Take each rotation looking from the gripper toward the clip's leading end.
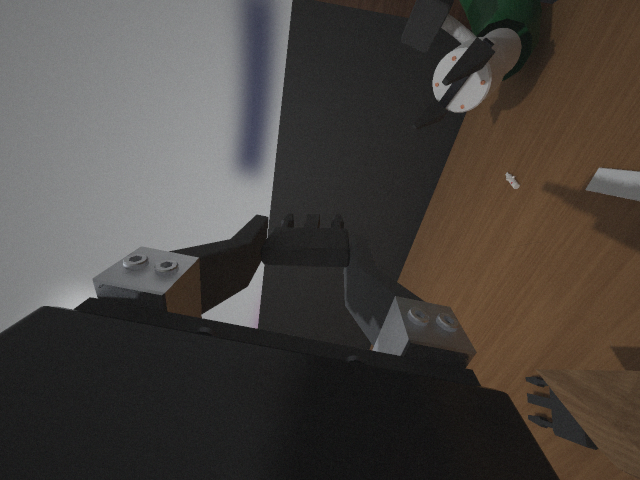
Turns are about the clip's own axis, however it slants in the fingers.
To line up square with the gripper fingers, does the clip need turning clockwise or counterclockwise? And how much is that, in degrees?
11° clockwise

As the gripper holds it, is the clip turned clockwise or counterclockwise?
counterclockwise
